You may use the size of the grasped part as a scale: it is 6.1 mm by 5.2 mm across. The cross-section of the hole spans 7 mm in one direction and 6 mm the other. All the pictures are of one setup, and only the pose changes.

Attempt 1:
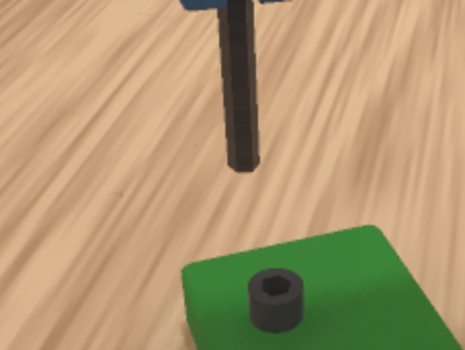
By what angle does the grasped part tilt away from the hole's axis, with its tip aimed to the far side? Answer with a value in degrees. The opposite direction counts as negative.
0
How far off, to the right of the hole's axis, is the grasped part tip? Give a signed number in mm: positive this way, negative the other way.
-5.3

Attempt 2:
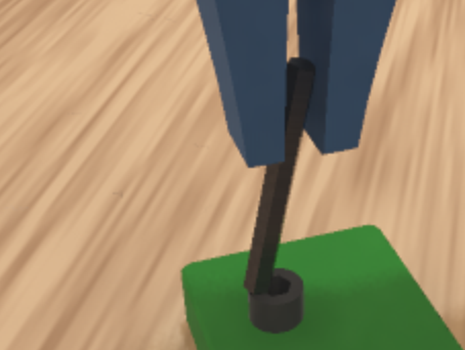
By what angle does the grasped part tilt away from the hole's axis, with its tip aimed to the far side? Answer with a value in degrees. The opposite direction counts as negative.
-4
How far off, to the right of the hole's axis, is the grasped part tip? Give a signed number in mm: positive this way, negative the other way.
-3.9

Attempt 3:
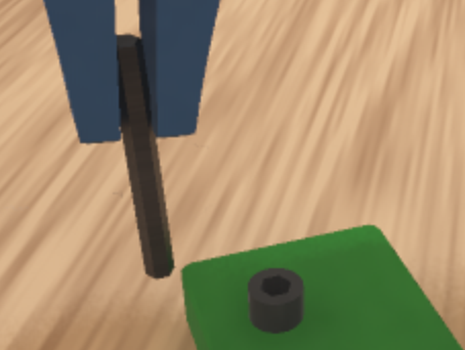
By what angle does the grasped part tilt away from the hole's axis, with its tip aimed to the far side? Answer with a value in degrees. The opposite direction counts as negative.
-3
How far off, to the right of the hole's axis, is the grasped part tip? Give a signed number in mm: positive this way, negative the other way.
-23.4

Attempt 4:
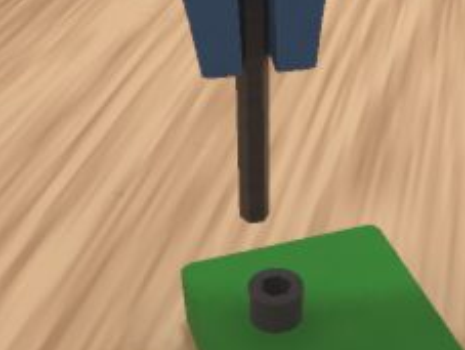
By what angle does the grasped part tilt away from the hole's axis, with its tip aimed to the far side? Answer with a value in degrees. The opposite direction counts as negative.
0
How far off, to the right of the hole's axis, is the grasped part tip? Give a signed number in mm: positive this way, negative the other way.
-3.8

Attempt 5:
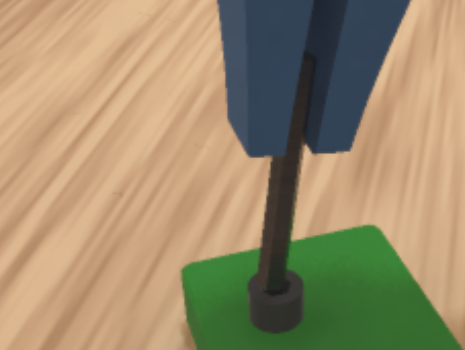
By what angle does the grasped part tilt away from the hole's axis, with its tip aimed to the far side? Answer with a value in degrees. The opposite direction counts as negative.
-2
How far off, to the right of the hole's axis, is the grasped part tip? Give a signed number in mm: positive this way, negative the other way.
-1.1

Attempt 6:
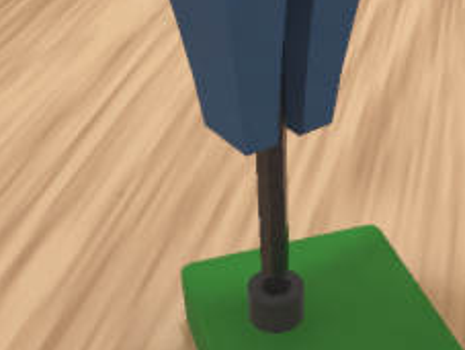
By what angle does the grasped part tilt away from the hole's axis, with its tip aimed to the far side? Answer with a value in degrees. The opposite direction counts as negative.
0
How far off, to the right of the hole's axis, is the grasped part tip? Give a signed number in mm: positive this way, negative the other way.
0.0

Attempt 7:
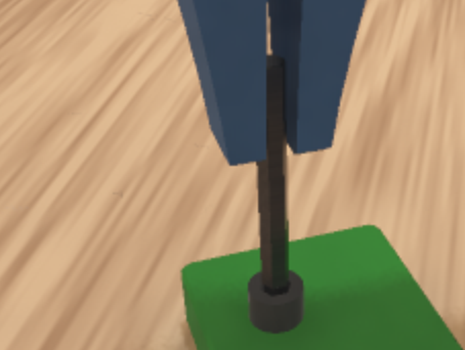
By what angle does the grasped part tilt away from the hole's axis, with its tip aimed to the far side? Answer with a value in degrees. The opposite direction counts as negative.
0
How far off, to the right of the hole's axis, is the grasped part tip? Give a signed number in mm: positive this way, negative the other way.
0.0

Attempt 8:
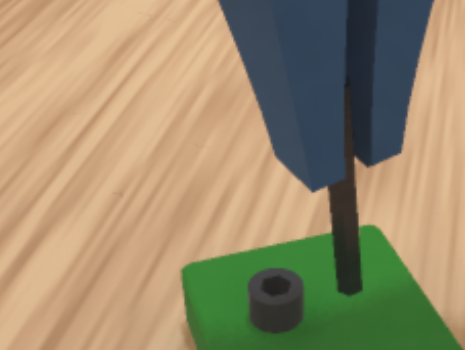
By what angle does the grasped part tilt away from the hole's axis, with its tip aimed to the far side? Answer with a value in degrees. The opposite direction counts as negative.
4
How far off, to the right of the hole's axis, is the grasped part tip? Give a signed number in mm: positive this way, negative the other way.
15.7
